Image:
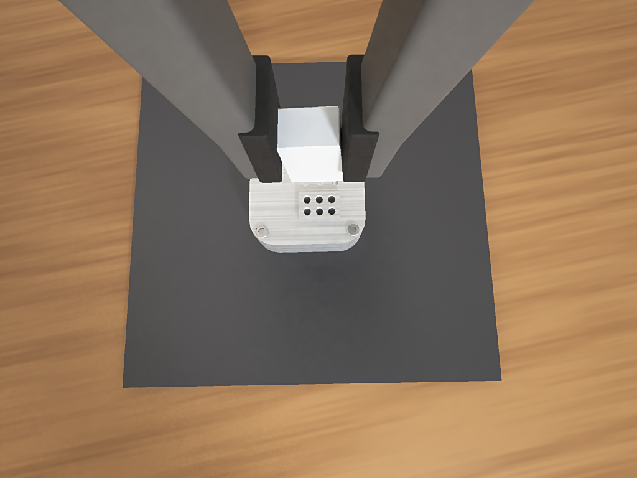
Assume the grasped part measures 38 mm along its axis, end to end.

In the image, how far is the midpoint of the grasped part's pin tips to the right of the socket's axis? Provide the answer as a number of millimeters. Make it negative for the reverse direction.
0.6
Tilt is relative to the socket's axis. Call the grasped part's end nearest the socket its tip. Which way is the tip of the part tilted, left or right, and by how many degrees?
Right, 4 degrees
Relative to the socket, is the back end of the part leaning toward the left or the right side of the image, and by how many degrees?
Toward the left side, 4 degrees
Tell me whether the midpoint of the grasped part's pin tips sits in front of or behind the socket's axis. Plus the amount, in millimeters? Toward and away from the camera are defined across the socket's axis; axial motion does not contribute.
1.9 mm behind
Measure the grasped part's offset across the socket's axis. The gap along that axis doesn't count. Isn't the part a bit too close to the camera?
No
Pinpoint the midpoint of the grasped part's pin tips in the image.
(320, 176)
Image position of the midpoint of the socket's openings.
(319, 205)
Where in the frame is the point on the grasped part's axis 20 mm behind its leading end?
(314, 153)
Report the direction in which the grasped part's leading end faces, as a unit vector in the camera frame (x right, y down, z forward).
[0.08, 0.18, 0.98]
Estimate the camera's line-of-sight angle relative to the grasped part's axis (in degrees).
19
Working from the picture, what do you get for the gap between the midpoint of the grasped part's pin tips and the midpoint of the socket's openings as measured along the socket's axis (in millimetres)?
31.2
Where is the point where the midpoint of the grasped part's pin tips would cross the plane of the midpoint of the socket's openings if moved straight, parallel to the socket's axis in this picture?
(320, 201)
